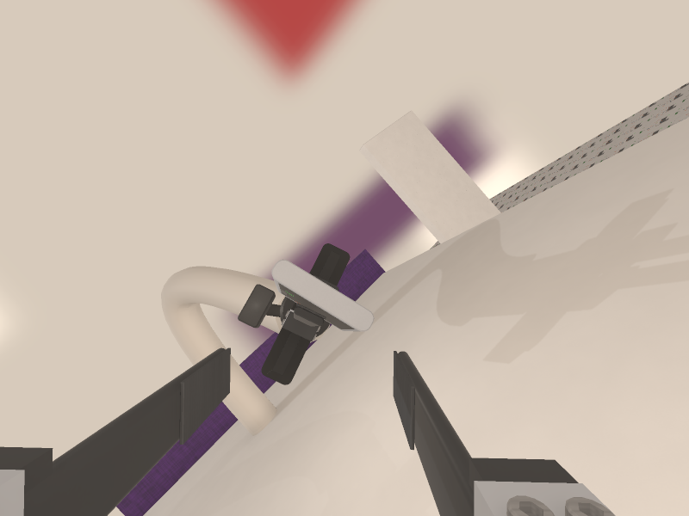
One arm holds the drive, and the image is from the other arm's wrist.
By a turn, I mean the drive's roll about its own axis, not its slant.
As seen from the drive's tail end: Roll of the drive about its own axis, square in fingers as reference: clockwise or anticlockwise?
Anticlockwise
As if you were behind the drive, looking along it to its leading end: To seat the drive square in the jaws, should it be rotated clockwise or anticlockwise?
Clockwise
